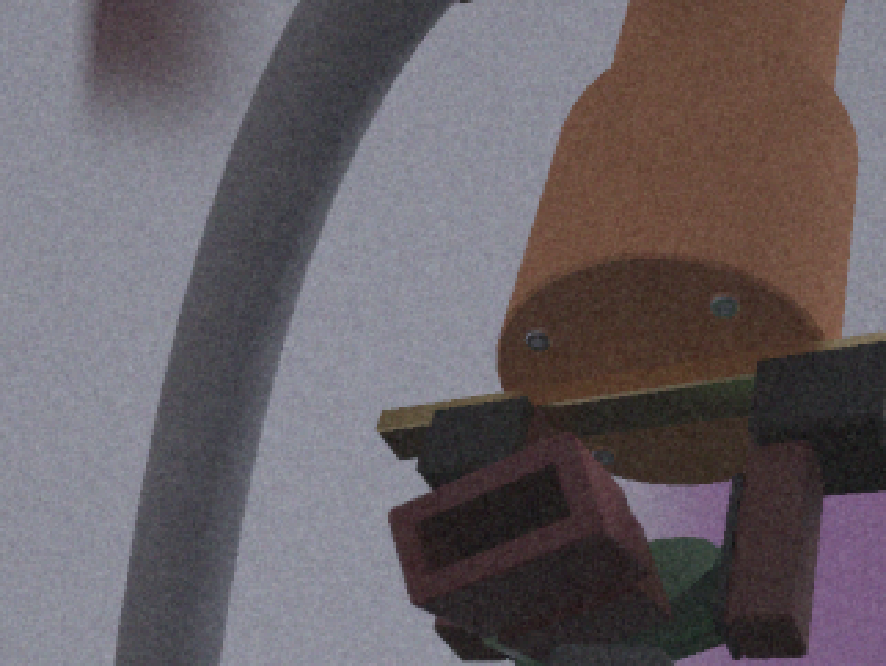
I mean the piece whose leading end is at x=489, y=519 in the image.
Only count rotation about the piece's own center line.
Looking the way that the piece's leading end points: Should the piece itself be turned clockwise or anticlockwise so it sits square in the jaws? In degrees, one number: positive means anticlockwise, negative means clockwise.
20

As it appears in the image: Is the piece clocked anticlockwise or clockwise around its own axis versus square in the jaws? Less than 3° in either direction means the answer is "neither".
anticlockwise

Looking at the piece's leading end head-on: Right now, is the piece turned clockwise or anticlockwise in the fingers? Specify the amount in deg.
20° anticlockwise

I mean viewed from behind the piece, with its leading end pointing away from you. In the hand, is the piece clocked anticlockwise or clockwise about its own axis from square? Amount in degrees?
20° clockwise
